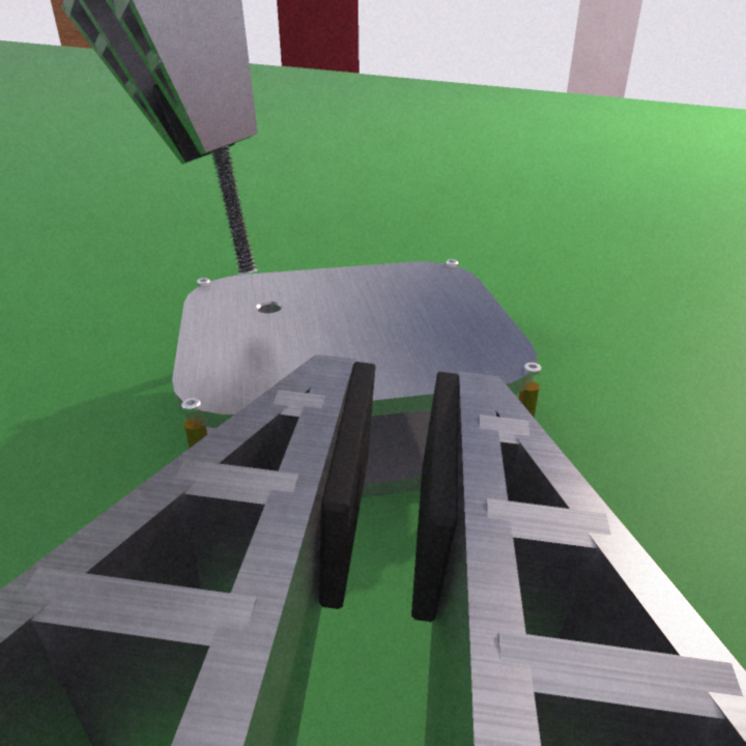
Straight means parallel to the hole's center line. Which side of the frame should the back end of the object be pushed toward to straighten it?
Right

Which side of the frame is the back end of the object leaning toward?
Left

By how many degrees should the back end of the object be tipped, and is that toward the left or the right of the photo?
6°, toward the right.

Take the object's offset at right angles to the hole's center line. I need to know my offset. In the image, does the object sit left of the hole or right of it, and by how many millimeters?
Left of it, 5.2 mm

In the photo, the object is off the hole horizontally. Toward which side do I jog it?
The right side

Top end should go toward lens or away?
toward

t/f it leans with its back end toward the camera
false

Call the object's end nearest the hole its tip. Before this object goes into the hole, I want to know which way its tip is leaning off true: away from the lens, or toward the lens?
Toward the lens

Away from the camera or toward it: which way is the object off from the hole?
toward

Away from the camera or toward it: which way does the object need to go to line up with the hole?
away
